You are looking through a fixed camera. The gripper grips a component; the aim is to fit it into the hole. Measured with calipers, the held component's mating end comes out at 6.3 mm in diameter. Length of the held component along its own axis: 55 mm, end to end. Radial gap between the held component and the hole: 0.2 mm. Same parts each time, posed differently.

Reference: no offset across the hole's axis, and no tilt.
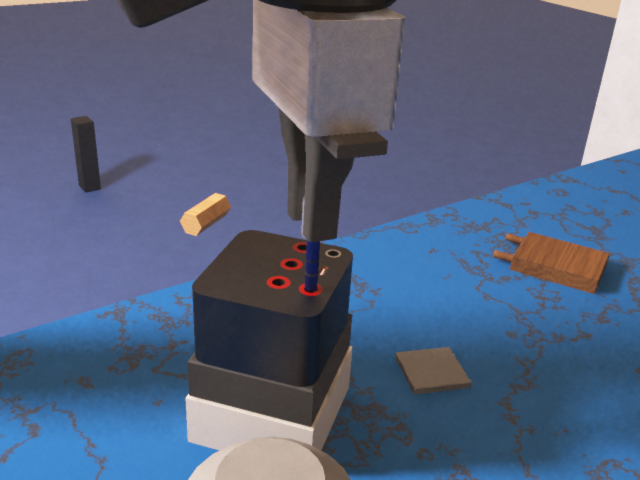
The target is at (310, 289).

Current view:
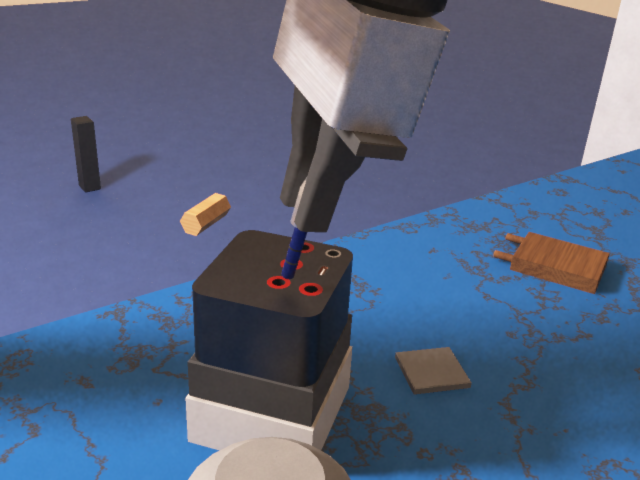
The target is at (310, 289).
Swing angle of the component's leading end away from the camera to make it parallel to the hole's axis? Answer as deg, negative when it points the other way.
-1
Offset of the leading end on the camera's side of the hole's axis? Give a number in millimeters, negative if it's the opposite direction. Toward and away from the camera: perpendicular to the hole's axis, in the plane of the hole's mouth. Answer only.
-0.2
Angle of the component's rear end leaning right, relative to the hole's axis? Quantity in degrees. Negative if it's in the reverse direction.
+12

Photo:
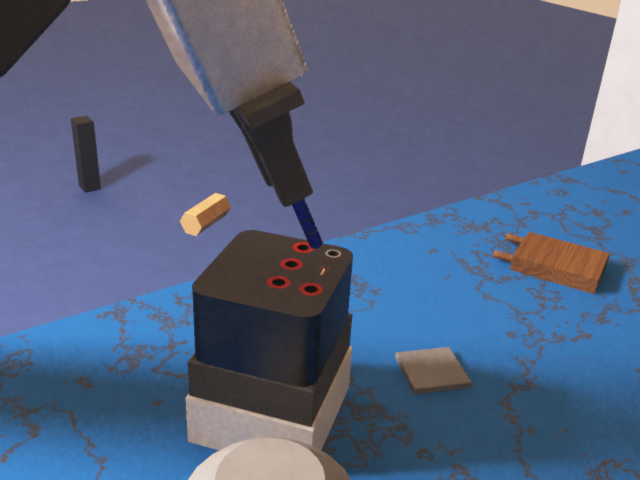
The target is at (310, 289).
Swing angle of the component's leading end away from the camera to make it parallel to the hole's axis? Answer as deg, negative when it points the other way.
-8
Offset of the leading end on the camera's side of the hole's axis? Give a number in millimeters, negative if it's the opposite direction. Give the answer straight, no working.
+3.9
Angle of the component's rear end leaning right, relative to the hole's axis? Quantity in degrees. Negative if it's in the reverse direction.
-22

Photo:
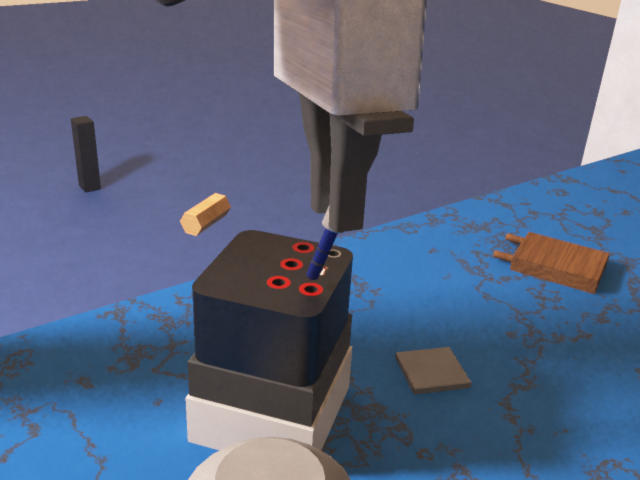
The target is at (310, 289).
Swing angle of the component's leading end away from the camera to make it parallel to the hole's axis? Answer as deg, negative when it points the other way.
0
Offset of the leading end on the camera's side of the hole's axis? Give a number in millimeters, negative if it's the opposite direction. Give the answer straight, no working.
-1.9
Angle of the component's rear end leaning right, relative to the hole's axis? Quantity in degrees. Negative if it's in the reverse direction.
+18

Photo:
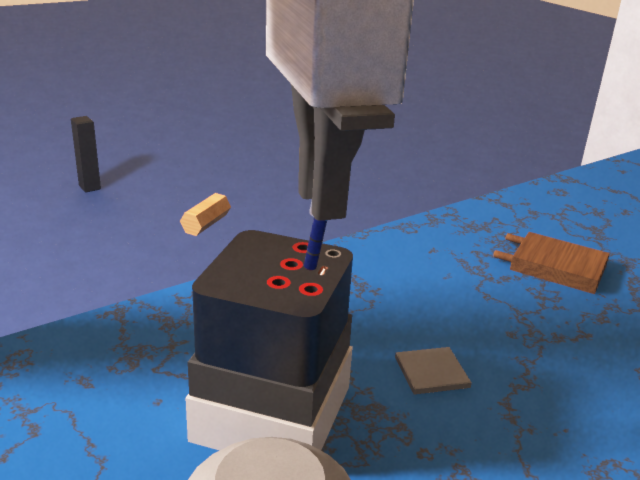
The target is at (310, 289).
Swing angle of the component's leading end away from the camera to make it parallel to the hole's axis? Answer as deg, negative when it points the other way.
-2
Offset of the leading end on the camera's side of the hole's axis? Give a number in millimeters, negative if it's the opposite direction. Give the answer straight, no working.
+0.4
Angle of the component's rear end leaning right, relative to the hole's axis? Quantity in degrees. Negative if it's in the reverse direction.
+8

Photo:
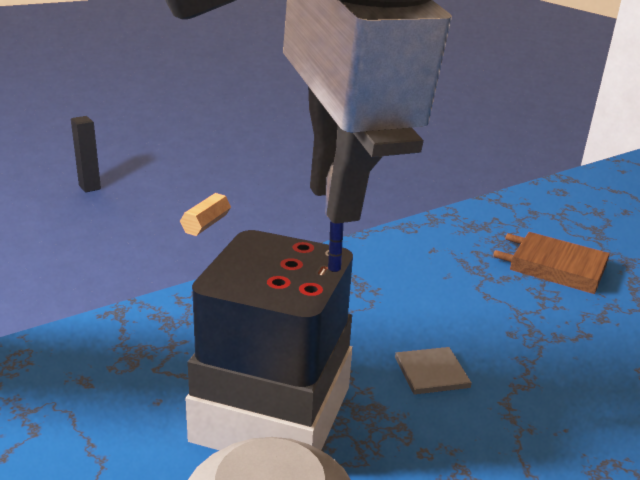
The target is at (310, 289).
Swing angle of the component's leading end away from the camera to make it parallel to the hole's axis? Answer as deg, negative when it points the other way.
+2
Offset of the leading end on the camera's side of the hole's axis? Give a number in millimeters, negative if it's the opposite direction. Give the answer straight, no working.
-4.1
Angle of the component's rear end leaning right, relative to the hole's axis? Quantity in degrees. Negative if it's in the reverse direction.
-1

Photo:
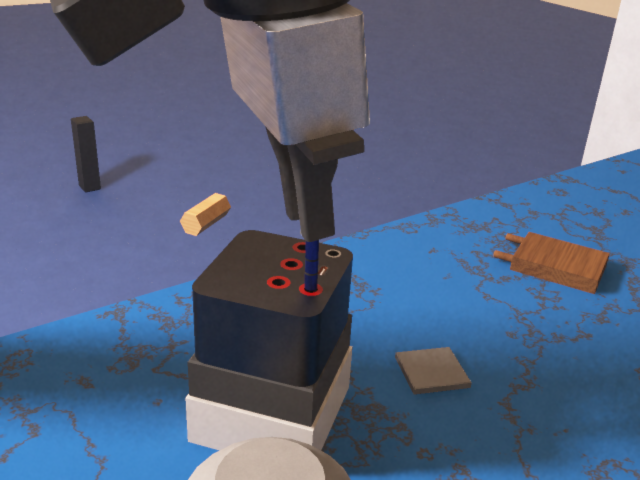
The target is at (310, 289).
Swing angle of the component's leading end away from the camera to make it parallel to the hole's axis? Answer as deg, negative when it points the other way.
+2
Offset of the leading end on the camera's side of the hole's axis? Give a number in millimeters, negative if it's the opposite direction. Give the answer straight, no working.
0.0
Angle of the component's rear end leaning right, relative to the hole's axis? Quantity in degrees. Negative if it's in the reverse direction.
-1
